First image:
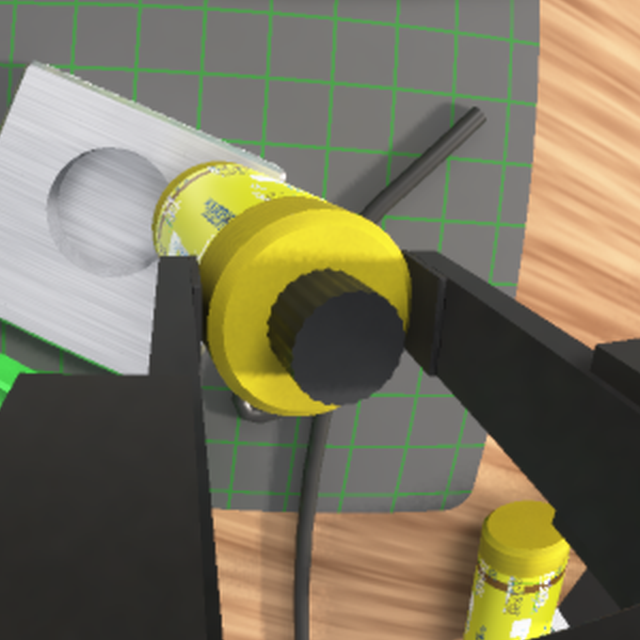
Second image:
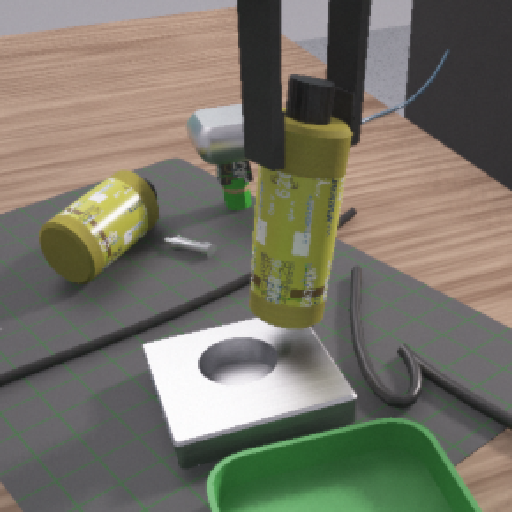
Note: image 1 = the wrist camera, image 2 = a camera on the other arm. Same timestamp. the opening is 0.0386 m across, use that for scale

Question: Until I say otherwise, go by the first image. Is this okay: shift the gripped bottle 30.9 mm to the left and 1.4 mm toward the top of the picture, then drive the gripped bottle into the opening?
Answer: Not yet. Tilt the gripped bottle's rear end 12° to the left and 2° toward the top of the picture, pivoting on its leading end. Then make that move, and guide it straight in.

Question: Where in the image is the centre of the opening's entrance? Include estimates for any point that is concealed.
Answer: (110, 213)

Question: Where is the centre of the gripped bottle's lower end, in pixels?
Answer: (216, 225)

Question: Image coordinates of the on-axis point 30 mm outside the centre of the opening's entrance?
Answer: (90, 230)

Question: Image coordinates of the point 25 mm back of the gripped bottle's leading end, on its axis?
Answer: (238, 246)

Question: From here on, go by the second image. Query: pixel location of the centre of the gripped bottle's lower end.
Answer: (285, 313)

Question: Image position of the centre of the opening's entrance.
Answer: (237, 360)

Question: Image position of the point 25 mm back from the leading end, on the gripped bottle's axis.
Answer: (292, 260)

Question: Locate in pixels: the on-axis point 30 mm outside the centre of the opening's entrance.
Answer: (228, 301)

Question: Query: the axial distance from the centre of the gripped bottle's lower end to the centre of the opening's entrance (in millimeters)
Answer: 11.0

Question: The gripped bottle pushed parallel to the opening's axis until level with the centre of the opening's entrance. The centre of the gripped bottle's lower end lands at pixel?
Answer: (287, 334)

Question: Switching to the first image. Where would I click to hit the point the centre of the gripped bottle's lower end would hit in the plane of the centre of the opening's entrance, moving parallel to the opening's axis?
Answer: (215, 219)

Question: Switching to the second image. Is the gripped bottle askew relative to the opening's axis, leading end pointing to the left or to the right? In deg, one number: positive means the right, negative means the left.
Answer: -11

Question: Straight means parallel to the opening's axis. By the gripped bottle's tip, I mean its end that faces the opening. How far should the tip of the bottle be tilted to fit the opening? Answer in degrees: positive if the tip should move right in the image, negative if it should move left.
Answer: +11°
